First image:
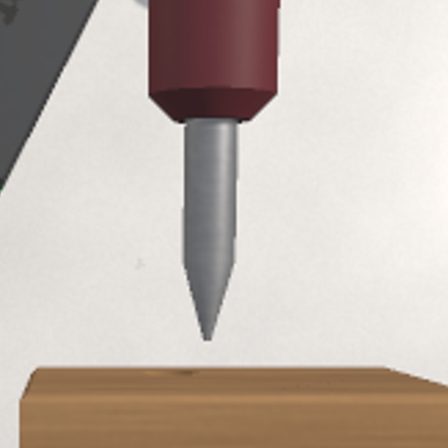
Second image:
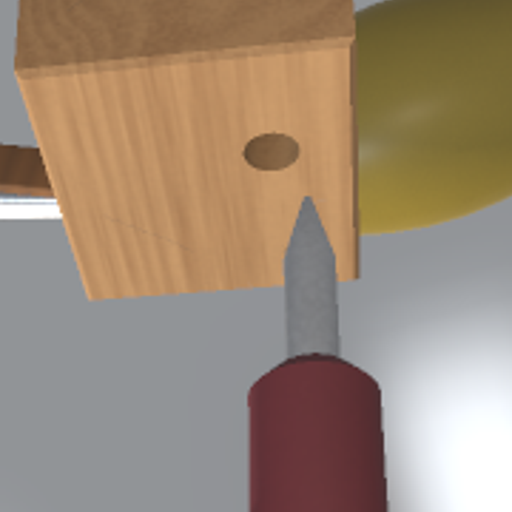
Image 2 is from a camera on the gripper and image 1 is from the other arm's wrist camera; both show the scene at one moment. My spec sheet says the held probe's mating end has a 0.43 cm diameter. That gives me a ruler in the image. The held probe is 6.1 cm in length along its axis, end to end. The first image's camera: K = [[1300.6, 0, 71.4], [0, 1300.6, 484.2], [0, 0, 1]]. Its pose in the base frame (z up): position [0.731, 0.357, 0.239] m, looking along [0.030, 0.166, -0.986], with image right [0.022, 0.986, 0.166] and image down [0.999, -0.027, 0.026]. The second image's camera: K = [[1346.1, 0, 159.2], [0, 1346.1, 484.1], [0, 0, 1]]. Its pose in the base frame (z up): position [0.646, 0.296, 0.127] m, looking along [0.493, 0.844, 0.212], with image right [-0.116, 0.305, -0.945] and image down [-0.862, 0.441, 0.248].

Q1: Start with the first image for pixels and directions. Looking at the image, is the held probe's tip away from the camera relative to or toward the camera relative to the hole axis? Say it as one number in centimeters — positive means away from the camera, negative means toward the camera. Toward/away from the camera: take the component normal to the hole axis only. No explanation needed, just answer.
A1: 0.3
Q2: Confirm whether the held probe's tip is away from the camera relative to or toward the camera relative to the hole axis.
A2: Away
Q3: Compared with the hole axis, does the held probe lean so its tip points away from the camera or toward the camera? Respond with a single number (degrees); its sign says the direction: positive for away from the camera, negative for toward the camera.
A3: 1
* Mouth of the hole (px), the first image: [170, 372]
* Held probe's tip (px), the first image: [207, 340]
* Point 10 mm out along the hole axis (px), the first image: [171, 248]
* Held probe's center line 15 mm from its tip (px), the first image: [210, 155]
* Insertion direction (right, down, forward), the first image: [0.00, 0.99, 0.16]
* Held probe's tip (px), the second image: [307, 198]
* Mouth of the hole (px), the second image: [271, 152]
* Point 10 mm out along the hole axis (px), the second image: [275, 247]
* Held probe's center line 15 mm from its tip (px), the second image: [312, 345]
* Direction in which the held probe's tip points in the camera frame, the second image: [0.02, -0.89, 0.46]
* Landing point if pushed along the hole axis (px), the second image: [306, 175]
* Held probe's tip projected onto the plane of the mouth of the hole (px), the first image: [206, 370]
